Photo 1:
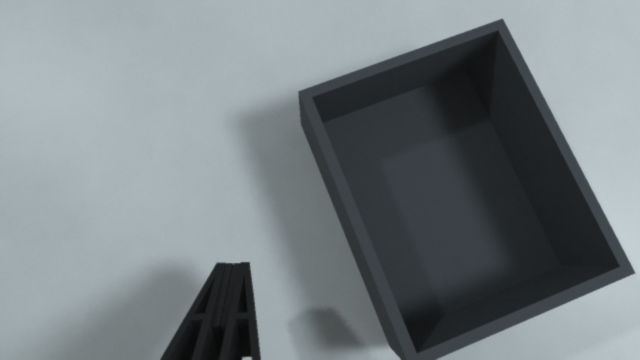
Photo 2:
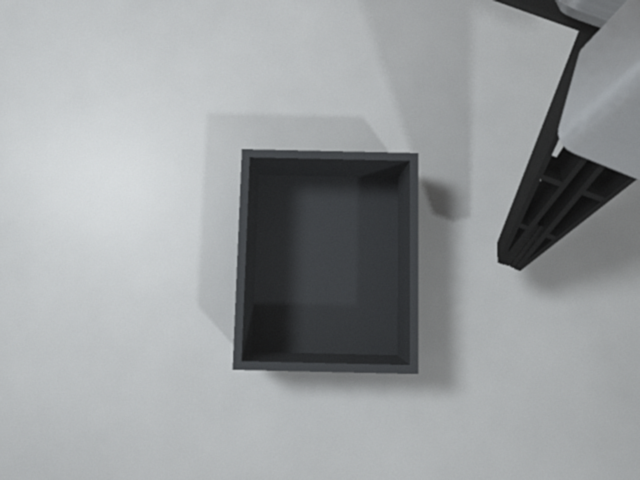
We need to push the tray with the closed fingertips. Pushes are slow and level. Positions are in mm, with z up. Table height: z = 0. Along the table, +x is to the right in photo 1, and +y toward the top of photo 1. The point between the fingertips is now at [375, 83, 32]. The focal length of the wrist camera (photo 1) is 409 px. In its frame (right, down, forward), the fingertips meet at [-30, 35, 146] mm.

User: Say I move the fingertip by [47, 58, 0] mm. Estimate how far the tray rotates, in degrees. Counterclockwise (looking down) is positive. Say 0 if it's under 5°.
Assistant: -20

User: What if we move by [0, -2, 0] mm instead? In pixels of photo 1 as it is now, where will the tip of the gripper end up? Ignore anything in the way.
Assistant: [235, 283]

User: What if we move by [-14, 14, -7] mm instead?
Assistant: [204, 238]
